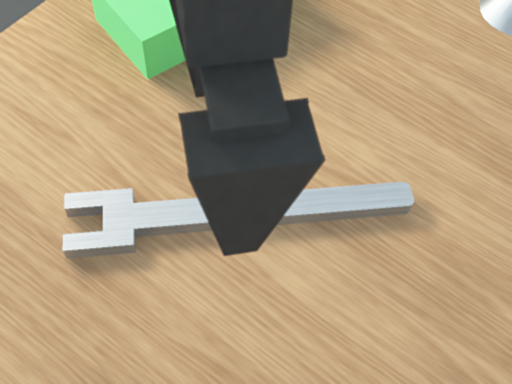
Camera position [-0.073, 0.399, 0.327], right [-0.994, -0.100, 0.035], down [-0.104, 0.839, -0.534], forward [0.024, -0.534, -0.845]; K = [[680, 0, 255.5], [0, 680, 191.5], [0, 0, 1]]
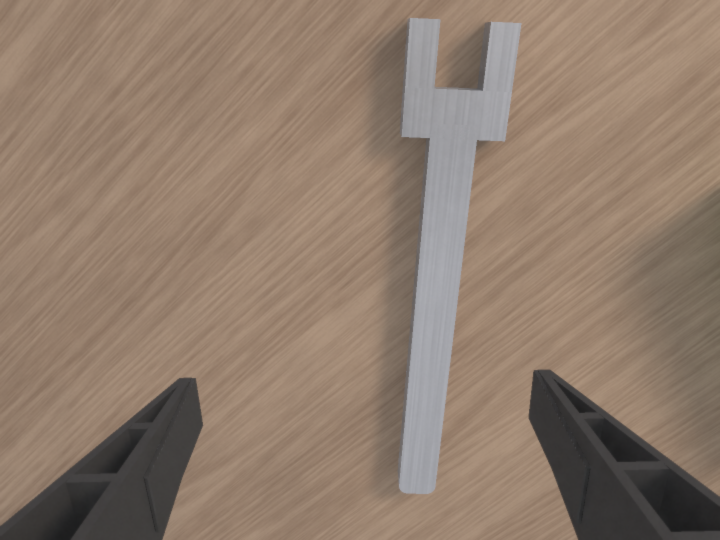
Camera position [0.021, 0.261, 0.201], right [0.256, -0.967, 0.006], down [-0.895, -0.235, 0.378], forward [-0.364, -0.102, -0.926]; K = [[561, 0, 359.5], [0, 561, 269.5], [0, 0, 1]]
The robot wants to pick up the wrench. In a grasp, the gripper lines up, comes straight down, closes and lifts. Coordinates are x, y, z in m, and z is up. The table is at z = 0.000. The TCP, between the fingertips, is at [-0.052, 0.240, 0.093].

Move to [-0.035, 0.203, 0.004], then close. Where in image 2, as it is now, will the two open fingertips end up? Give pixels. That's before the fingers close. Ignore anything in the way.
[366, 243] and [571, 239]

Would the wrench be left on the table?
No
